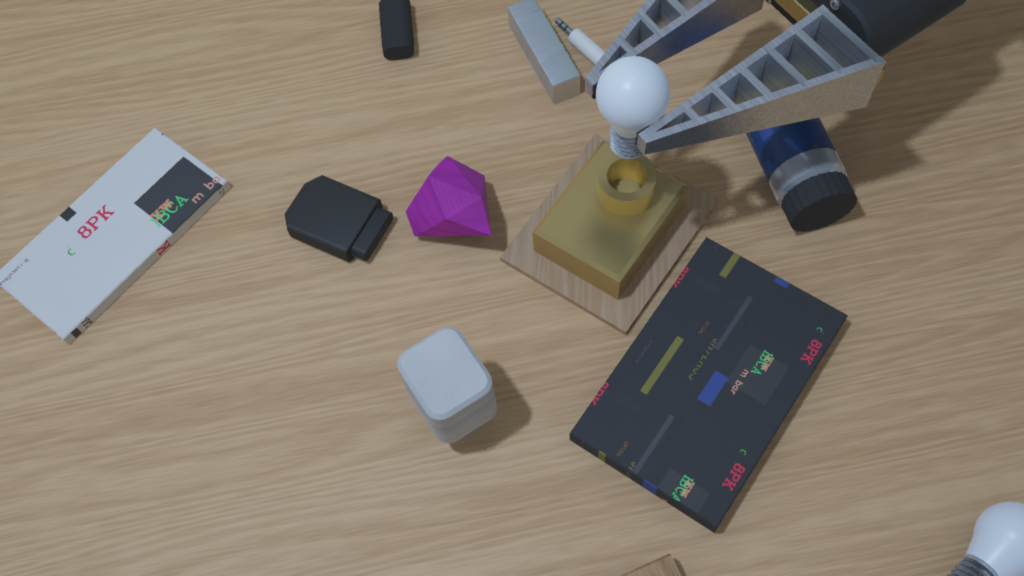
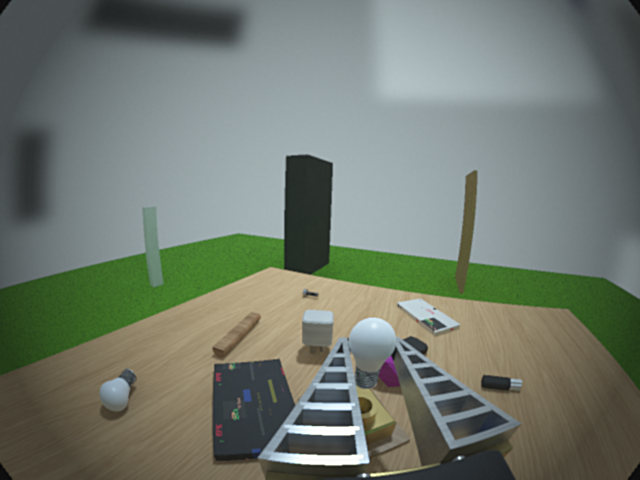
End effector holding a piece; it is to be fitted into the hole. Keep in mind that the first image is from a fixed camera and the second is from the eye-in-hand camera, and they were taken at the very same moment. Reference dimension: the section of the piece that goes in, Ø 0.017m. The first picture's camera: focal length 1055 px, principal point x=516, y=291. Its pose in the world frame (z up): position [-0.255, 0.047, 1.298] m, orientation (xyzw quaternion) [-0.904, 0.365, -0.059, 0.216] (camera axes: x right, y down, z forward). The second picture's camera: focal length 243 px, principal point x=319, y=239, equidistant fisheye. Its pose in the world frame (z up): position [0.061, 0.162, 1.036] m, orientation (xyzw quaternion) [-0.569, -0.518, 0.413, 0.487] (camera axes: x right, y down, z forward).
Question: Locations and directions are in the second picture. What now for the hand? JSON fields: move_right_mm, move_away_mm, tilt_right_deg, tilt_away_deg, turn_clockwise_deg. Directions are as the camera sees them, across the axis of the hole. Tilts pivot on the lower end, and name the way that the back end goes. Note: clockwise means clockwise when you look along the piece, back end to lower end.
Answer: {"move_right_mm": 0.1, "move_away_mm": -0.3, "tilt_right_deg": 0, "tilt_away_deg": 0, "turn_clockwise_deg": 0}
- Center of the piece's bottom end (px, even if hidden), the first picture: x=628, y=143
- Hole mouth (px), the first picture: x=626, y=175
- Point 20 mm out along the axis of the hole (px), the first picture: x=628, y=151
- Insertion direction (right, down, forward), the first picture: [0.05, 0.43, 0.90]
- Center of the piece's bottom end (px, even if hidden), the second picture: x=365, y=381
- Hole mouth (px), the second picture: x=360, y=405
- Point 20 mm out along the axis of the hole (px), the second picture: x=364, y=387
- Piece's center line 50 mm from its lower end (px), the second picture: x=375, y=321
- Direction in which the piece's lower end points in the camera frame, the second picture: [-0.03, 0.98, 0.18]
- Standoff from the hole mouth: 26 mm
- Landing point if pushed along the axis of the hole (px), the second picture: x=360, y=404
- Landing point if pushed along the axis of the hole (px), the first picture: x=626, y=175

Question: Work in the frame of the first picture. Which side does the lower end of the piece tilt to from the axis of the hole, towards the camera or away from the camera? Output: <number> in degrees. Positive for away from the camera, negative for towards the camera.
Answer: 0
